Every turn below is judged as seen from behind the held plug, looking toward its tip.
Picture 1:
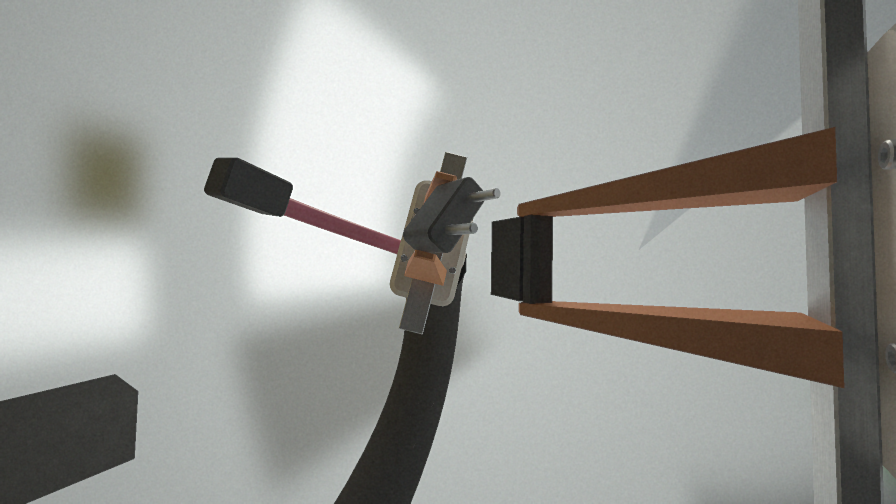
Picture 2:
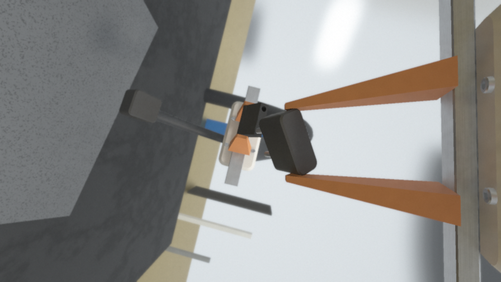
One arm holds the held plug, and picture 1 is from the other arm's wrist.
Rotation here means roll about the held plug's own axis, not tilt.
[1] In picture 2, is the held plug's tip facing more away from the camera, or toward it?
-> away
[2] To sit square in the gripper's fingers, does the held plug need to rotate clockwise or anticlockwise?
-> clockwise
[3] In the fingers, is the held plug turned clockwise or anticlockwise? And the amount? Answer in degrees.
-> 22° anticlockwise
